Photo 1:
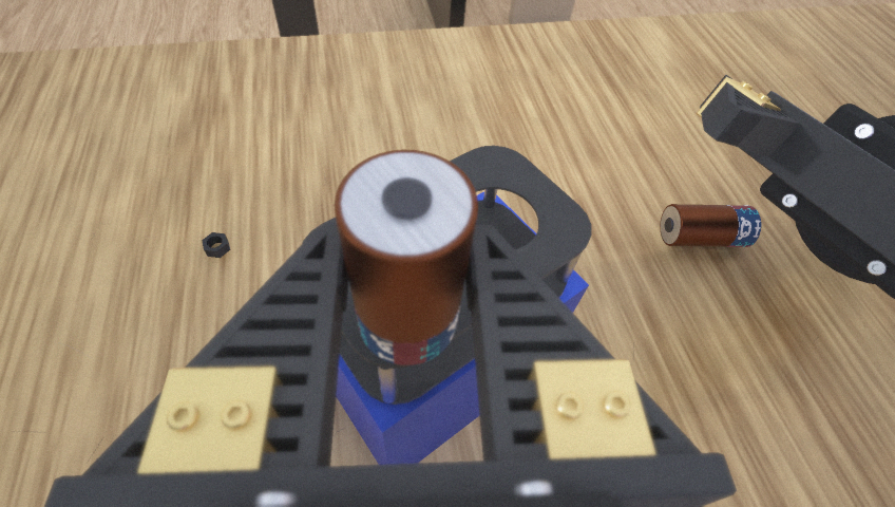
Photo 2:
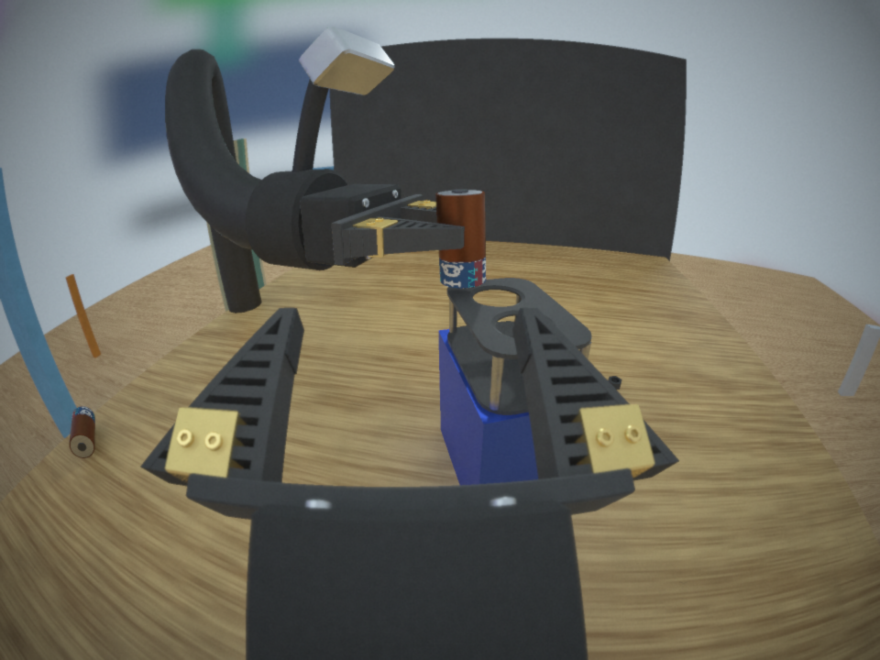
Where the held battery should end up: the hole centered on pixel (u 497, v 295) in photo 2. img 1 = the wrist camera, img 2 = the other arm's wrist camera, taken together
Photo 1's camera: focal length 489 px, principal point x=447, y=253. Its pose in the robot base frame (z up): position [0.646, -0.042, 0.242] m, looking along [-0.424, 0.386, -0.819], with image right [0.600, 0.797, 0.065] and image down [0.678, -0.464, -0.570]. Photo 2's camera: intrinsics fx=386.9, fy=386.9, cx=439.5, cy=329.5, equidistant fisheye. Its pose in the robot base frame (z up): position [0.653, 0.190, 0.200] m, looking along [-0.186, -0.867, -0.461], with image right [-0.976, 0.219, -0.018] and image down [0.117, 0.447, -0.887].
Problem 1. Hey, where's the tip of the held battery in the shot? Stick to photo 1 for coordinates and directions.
x=408, y=318

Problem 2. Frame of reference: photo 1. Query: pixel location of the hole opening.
x=406, y=268

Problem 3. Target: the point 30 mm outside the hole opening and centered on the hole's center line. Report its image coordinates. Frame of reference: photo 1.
x=405, y=203

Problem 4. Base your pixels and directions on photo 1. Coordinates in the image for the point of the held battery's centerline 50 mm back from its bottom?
x=407, y=200

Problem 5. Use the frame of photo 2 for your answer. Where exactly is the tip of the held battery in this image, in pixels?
x=463, y=280

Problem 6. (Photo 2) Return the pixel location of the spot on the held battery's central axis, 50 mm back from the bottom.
x=460, y=192

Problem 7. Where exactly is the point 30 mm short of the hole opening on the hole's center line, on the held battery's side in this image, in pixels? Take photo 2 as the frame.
x=499, y=243

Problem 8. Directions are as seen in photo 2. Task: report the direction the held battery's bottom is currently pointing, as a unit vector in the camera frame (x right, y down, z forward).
[0.05, 0.89, 0.45]

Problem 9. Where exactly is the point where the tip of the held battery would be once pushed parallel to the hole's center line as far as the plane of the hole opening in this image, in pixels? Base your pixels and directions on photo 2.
x=463, y=291

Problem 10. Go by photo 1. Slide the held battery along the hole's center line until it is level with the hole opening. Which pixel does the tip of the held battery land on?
x=408, y=329

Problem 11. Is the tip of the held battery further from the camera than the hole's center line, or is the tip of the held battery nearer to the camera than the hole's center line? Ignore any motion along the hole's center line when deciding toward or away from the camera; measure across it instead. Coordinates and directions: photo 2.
Further

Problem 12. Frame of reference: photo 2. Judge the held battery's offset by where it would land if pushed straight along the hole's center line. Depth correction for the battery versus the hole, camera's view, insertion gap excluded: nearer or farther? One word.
nearer

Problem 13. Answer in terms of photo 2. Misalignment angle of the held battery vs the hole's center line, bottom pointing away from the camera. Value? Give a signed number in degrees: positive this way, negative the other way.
-1

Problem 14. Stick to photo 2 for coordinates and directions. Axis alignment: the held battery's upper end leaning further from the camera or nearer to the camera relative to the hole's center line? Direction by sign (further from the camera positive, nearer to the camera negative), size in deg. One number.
1

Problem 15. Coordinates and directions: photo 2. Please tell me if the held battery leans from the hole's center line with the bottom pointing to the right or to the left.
Right

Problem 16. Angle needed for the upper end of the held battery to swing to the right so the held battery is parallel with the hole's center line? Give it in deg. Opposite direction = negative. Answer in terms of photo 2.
2

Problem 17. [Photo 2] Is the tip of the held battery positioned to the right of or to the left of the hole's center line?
Left

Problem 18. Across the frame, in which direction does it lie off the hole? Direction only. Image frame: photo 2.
left

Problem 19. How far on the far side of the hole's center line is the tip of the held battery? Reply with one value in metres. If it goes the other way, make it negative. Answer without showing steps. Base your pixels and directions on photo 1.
-0.0200

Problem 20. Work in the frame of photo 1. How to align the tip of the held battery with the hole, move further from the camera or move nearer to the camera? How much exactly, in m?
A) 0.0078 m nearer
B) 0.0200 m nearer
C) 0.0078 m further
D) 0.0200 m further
D
